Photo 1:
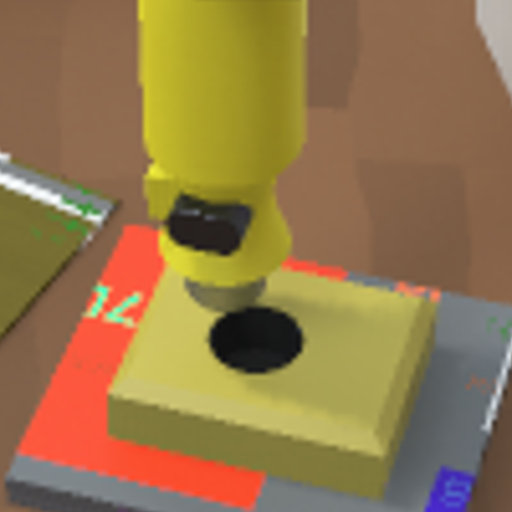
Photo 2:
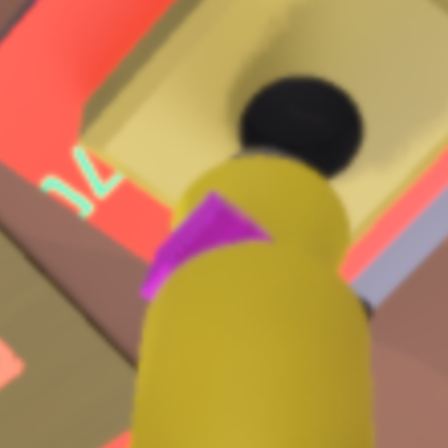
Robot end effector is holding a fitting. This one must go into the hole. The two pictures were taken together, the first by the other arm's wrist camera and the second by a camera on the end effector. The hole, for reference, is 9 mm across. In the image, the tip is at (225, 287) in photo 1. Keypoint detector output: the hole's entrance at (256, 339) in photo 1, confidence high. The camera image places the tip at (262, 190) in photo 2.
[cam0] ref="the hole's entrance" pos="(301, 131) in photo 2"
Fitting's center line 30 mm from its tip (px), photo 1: (223, 37)
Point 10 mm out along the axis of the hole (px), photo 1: (258, 264)
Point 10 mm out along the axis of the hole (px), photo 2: (304, 200)
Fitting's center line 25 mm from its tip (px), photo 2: (254, 396)
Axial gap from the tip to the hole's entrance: 5.1 mm
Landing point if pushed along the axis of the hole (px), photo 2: (261, 155)
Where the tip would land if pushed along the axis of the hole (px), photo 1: (225, 325)
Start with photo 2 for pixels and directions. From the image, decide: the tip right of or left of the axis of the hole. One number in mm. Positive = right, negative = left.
-3.0
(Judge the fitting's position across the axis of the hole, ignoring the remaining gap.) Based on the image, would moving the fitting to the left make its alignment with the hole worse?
Yes
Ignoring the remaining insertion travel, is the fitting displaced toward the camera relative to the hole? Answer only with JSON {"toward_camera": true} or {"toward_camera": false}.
{"toward_camera": false}
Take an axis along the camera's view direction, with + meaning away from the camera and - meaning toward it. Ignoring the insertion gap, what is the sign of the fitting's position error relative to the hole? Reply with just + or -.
+
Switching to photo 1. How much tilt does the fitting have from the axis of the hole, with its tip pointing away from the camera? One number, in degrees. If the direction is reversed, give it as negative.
-1
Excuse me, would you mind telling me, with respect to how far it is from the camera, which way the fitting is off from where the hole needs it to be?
Too far from the camera
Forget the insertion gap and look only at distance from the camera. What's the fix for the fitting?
Move it toward the camera.
